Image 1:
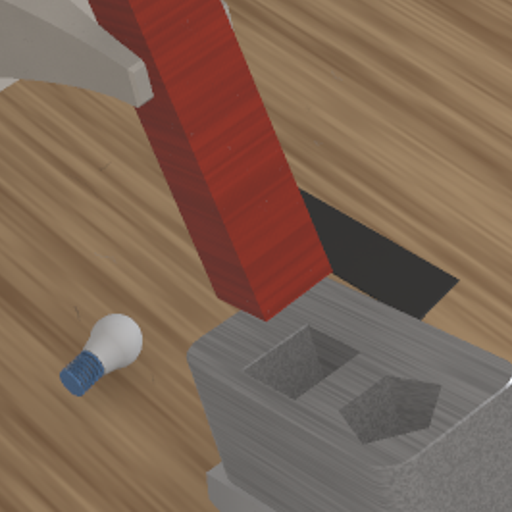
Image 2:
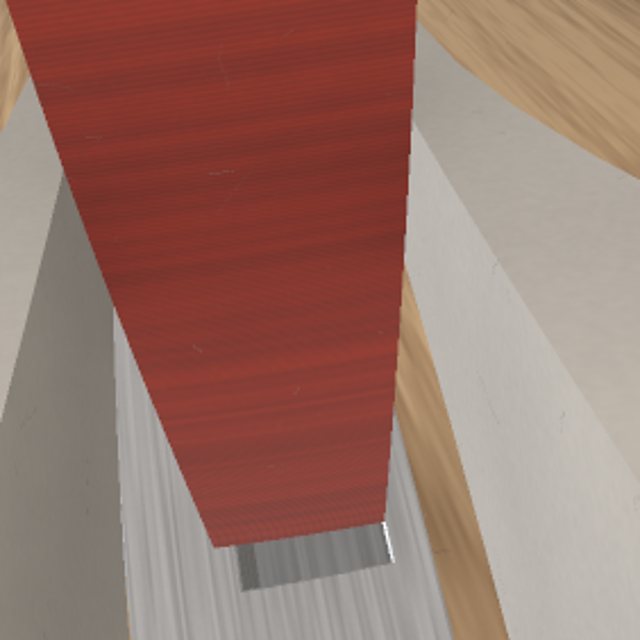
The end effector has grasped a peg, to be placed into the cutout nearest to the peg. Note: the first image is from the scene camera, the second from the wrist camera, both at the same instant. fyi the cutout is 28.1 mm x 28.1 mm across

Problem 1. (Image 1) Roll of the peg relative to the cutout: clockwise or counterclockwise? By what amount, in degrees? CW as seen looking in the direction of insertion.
Clockwise, 1 degree
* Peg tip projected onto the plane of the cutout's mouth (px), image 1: (298, 359)
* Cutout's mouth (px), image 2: (304, 510)
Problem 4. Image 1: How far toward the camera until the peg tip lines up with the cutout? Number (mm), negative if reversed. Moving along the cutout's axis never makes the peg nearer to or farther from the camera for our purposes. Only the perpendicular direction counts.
1
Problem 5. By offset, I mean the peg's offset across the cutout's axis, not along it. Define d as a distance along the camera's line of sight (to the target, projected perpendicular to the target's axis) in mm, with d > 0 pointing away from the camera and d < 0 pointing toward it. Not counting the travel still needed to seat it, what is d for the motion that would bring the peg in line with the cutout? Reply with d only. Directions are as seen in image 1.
-1
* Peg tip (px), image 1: (274, 285)
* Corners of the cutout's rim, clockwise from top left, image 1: (242, 369), (307, 324), (360, 351), (294, 398)
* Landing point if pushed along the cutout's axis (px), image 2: (305, 516)
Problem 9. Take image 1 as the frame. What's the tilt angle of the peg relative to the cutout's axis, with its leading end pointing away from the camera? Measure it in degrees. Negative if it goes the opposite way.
-1
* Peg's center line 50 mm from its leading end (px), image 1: (218, 152)
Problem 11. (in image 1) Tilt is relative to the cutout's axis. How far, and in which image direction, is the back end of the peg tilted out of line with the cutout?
5° to the left
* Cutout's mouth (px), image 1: (301, 360)
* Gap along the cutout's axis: 28 mm
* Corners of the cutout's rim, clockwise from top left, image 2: (223, 461), (361, 433), (391, 560), (242, 589)
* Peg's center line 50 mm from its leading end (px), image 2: (264, 319)
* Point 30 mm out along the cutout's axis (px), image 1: (275, 281)
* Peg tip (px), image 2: (286, 460)
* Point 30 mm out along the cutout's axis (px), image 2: (284, 450)
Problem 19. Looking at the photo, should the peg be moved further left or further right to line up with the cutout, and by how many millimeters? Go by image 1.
Further right, 1 mm
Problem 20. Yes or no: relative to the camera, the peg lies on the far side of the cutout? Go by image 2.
No
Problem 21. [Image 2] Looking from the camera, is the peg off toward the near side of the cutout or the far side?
Near side
